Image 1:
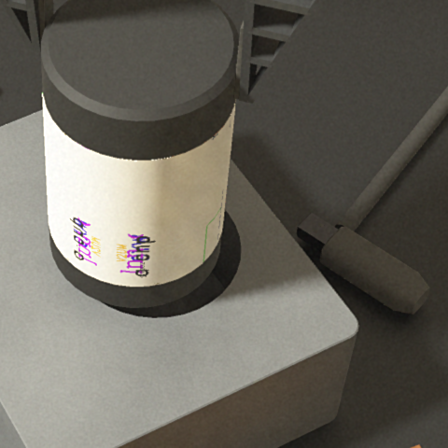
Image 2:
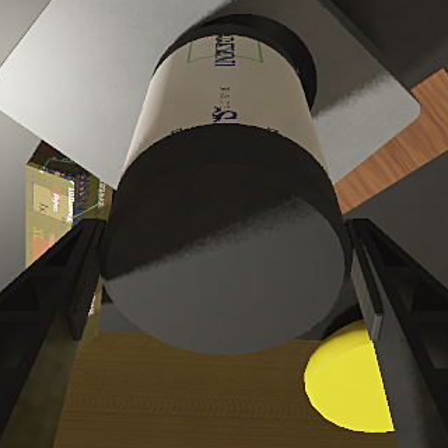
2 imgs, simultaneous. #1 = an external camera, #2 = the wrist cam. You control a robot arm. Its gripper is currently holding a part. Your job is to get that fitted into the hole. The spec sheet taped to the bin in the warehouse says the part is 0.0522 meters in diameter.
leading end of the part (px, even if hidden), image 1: [134, 241]
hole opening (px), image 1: [153, 245]
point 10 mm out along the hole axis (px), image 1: [154, 226]
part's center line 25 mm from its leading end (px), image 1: [136, 190]
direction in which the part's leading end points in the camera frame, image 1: [0.05, 0.63, 0.77]
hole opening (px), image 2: [241, 88]
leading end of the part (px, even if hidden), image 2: [225, 94]
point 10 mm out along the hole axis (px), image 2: [242, 100]
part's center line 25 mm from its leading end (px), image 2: [225, 129]
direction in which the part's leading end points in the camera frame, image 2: [0.00, -0.49, 0.87]
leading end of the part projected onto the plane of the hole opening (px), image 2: [225, 92]
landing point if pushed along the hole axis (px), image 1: [134, 244]
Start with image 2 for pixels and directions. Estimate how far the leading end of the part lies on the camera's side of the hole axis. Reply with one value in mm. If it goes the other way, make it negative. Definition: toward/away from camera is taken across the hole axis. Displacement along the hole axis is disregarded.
-1.4
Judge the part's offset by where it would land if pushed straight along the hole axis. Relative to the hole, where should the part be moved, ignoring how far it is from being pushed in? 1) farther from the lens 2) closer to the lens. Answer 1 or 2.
2
